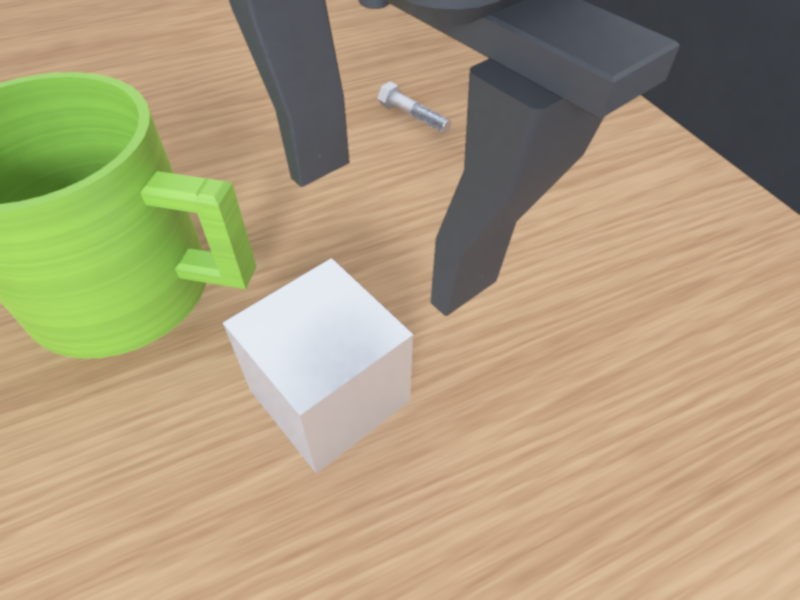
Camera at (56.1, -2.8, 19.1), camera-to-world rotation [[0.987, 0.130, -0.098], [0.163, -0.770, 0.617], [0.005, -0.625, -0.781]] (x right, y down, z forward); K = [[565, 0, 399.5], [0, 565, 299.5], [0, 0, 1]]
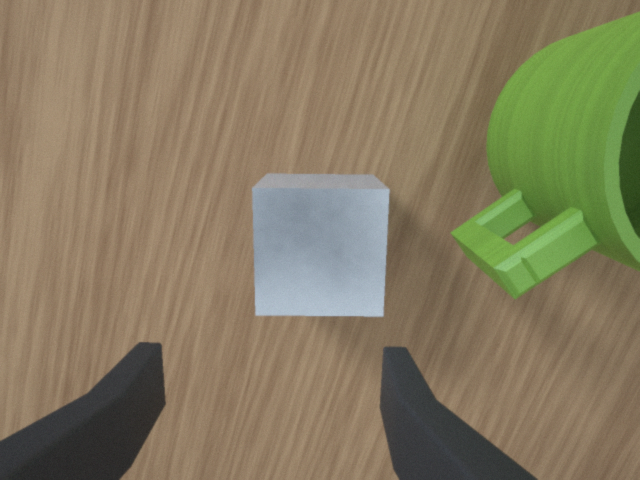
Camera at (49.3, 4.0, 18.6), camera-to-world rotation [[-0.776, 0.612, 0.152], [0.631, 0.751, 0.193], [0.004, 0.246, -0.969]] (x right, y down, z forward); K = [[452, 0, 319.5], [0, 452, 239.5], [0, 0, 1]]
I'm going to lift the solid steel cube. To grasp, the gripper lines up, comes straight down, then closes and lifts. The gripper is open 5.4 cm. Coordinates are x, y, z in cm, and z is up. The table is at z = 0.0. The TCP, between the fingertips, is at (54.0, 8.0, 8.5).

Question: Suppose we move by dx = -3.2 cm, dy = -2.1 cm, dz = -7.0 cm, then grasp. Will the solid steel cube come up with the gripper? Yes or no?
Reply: Yes

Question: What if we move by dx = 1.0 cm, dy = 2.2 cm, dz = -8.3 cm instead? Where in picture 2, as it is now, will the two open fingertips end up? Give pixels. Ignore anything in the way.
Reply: (245, 320) and (368, 322)

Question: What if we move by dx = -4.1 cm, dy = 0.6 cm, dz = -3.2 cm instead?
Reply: (310, 257) and (486, 260)
